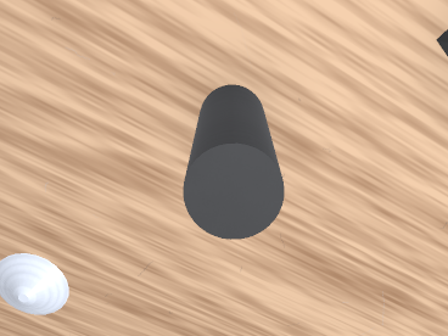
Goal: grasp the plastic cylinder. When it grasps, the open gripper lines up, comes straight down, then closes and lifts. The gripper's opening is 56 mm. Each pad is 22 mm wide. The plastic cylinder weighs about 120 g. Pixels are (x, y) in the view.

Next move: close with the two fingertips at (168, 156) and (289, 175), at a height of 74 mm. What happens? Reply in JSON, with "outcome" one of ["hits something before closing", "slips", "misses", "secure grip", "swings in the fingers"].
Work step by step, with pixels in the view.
Way in: clear.
The fingers overlap it by 41 mm from their tips.
Width at the pads: 38 mm
Once gripped, the pads press on it head-on.
Weight: about 120 g
Center of mass: (232, 149), 3 mm horizontally from the middle of where it's gripped
The pads can hold that.
Answer: {"outcome": "secure grip"}
